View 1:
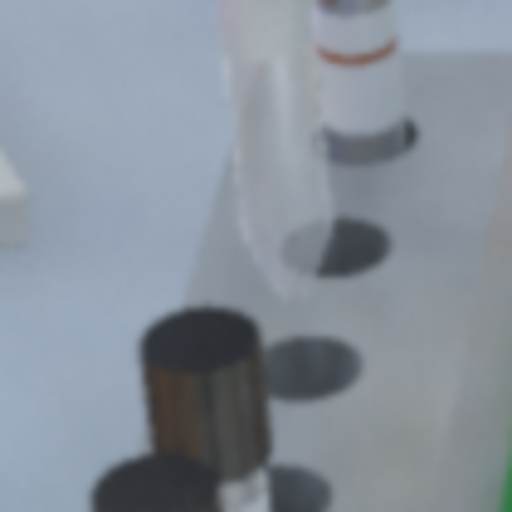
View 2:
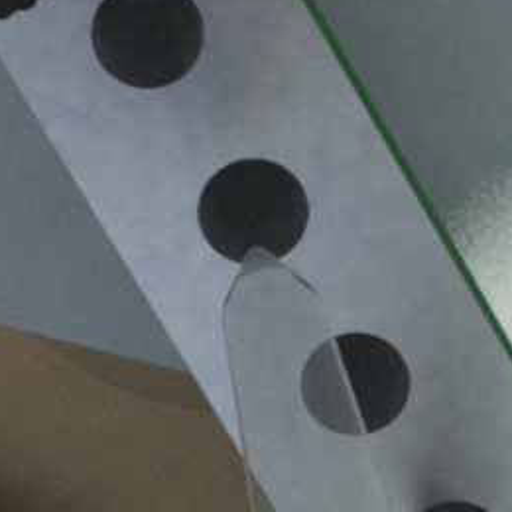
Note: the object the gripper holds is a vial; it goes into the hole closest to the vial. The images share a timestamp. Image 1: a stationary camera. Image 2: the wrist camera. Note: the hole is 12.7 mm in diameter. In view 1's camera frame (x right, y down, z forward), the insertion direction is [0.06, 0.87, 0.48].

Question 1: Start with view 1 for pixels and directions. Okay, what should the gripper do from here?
It's lined up and straight, so slide it straight in.
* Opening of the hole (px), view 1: (305, 368)
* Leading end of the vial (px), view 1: (294, 298)
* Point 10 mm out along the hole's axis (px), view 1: (297, 291)
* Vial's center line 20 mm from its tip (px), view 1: (277, 137)
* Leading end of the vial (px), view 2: (257, 257)
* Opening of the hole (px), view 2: (253, 211)
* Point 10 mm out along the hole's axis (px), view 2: (270, 272)
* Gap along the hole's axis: 8.5 mm
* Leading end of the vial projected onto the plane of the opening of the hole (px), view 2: (244, 207)
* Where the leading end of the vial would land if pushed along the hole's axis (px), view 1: (301, 363)
